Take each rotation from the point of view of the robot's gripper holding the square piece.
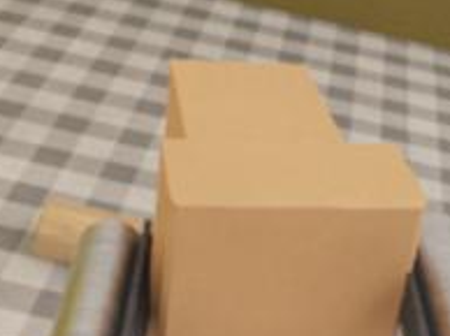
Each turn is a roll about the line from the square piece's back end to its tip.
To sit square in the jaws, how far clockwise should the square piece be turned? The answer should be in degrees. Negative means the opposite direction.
-8.0
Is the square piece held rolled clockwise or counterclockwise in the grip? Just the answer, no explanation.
Clockwise
